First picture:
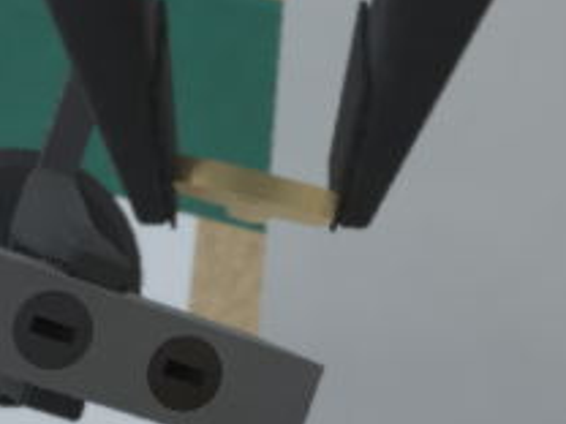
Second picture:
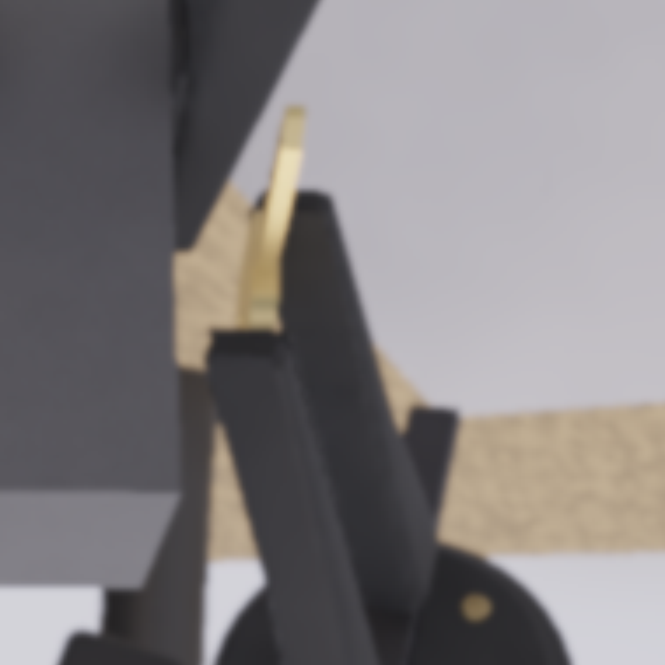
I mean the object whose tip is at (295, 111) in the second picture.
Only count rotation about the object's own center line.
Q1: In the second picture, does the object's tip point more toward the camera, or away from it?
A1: Toward
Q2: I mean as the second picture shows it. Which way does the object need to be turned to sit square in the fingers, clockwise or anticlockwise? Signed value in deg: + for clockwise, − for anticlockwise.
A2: +12.8
